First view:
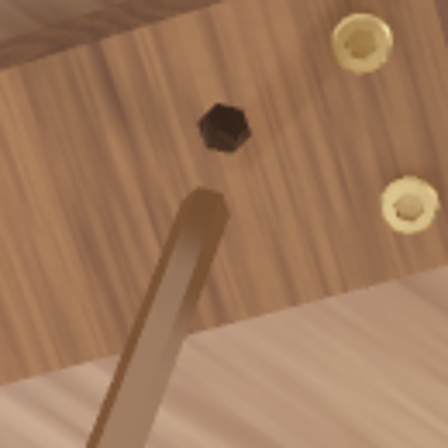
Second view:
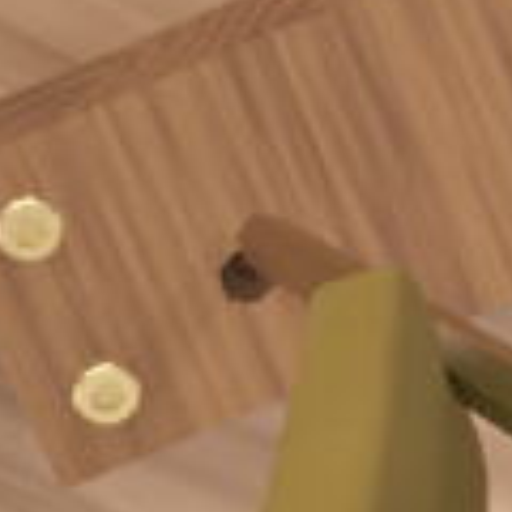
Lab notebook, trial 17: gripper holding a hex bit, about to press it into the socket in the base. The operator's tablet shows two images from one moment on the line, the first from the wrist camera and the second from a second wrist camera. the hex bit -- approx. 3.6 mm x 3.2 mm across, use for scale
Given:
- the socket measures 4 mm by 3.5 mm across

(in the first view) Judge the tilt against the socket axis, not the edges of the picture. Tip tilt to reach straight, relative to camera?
14° away from the camera.
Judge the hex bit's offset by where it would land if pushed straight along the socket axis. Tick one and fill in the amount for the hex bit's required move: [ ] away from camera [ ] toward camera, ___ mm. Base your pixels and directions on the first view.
Toward camera, 4.2 mm
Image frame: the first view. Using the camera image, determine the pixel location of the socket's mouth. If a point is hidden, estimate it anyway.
(224, 128)
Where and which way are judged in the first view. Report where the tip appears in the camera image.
(206, 206)
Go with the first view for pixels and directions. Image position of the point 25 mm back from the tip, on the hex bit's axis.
(128, 411)
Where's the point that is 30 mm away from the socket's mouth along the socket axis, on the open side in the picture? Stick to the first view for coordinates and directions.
(171, 277)
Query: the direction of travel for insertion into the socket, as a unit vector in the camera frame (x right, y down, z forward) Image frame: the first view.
[0.19, -0.52, 0.83]
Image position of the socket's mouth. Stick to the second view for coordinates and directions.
(247, 276)
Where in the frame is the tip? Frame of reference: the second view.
(262, 240)
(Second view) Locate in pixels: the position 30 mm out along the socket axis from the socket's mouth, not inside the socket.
(307, 463)
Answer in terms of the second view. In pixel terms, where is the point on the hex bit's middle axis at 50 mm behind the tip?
(453, 355)
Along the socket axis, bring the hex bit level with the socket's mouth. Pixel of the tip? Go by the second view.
(254, 214)
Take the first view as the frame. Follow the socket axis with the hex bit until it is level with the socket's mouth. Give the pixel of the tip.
(214, 184)
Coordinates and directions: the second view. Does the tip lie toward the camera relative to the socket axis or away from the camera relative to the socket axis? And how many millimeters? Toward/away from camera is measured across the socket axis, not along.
Toward, 4.0 mm
